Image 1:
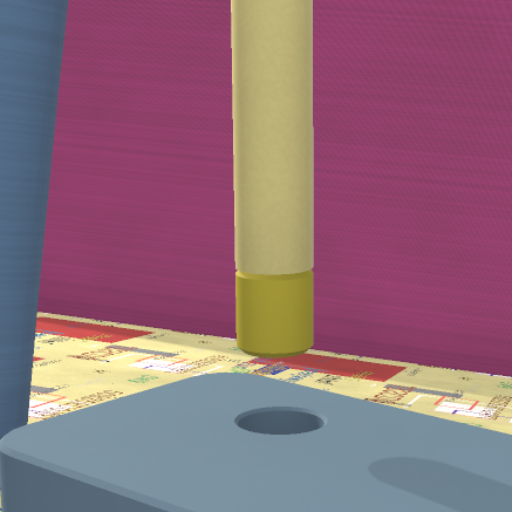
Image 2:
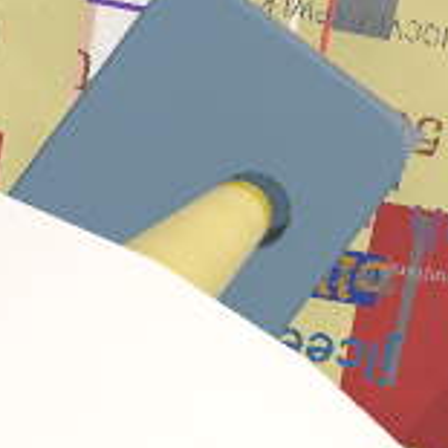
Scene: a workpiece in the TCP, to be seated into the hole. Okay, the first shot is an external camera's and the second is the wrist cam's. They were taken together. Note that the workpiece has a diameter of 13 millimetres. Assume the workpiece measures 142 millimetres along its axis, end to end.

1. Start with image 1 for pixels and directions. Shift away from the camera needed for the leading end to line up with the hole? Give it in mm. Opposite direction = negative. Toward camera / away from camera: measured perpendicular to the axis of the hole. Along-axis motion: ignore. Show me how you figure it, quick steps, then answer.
Leading end at (274, 349), hole at (280, 420)
Gap along the axis ≈ 12.9 mm
Pushed straight in, it lands at (275, 422)
Its miss has a component of 2.2 px towards the camera
Scale that way ≈ 1.76 px/mm
Offset = 2.2 / 1.76 = 1.2 mm
=> 1.2
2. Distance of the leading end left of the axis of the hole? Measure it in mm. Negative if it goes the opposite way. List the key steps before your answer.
Leading end at (274, 349), hole at (280, 420)
Gap along the axis ≈ 12.9 mm
Pushed straight in, it lands at (275, 422)
Its miss has a component of 5.3 px left
Scale that way ≈ 5.82 px/mm
Offset = 5.3 / 5.82 = 0.9 mm
=> 0.9
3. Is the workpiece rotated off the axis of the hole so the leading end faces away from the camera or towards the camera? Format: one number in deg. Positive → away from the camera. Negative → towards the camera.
0
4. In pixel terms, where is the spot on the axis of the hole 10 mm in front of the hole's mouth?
(280, 364)
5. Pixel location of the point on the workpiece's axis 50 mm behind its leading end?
(272, 46)
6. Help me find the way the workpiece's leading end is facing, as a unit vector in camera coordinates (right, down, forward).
[0.01, 0.97, 0.25]
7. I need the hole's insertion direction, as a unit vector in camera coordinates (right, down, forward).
[0.01, 0.97, 0.25]
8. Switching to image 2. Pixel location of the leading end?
(237, 214)
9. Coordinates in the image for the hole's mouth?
(250, 212)
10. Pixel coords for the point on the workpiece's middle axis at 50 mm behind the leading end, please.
(201, 247)
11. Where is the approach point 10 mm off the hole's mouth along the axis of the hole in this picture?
(245, 217)
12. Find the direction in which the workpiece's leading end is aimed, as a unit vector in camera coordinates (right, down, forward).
[0.01, -0.08, 1.00]
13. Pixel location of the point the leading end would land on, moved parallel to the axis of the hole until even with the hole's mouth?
(243, 208)
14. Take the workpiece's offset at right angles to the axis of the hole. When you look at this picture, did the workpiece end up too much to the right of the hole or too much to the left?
left
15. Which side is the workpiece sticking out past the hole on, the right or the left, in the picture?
left
